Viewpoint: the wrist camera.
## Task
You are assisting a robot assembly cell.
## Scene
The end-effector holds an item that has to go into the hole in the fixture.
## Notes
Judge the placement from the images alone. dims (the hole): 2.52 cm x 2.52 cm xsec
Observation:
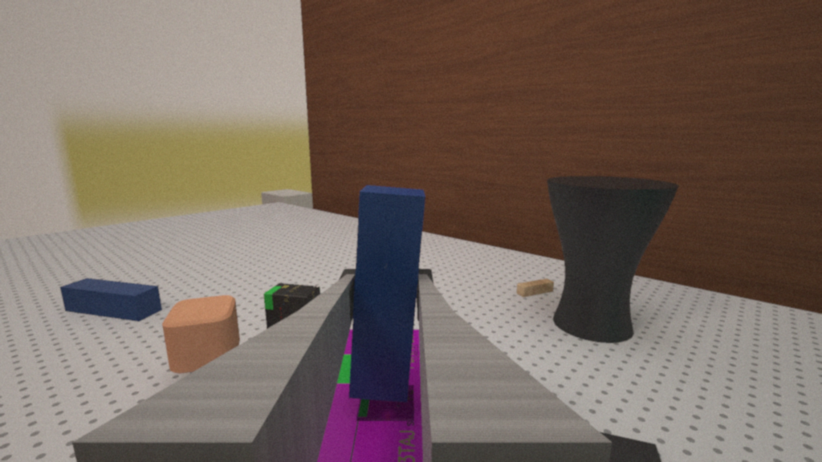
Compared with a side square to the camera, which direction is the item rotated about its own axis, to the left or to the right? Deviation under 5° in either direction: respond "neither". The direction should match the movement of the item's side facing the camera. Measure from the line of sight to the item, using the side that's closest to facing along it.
neither
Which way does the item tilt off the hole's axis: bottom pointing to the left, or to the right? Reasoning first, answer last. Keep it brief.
Bottom at (380, 382)
50 mm back along its center line: (387, 278)
If it were straight, that would be at (378, 279)
The difference has a component of 9.6 px to the right
At about 2.35 px/mm, that's 9.6 / 2.35 = 4.1 mm
Its upper end leans asin(4.1 / 50) = 5° that way, so its bottom points to the left
Final answer: left
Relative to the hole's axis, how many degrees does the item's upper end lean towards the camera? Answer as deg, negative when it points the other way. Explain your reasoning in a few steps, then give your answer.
Bottom at (380, 382)
50 mm back along its center line: (387, 278)
If it were straight, that would be at (378, 279)
The difference has a component of 0.8 px further from the camera
At about 0.83 px/mm, that's 0.8 / 0.83 = 1.0 mm
Its upper end leans asin(1.0 / 50) = 1° that way, so its bottom points nearer to the camera
Final answer: -1
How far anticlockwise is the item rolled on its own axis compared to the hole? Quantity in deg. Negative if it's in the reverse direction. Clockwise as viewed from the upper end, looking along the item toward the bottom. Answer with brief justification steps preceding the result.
Across its bottom, its midline runs from (352, 381) to (407, 384)
Matched to the hole, that would run from (352, 380) to (407, 384)
So it's rolled about 0°
Final answer: 0
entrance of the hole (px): (386, 401)
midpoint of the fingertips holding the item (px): (387, 283)
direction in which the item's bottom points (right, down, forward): [-0.08, 0.97, 0.21]
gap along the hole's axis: 10.0 mm
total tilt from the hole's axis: 5°
